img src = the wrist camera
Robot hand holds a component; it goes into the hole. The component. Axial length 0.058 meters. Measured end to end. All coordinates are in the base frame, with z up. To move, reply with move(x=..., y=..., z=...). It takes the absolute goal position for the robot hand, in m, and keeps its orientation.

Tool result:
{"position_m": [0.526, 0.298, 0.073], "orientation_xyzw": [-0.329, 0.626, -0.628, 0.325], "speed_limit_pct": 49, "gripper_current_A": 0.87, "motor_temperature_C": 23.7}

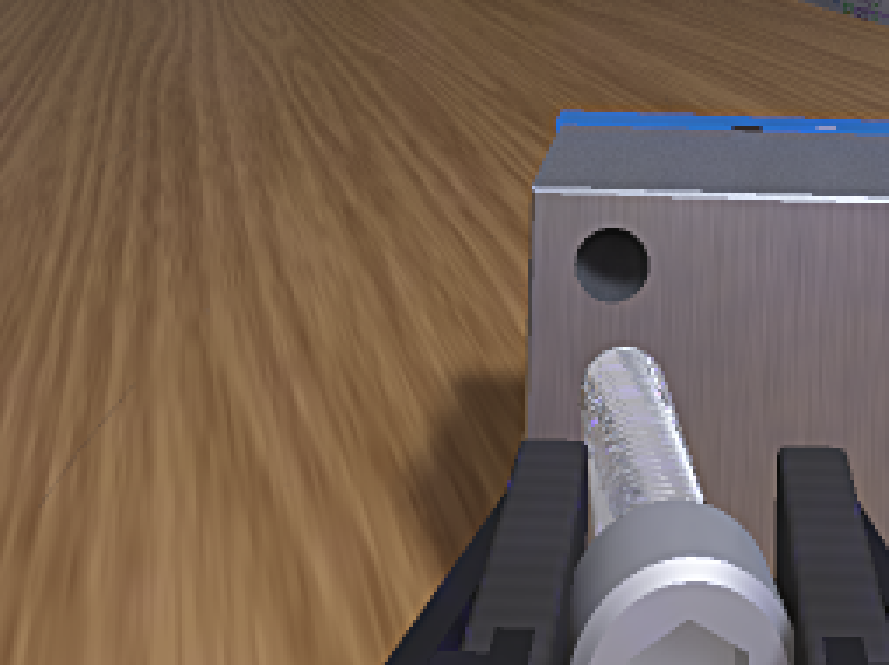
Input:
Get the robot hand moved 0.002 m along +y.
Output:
move(x=0.526, y=0.300, z=0.073)
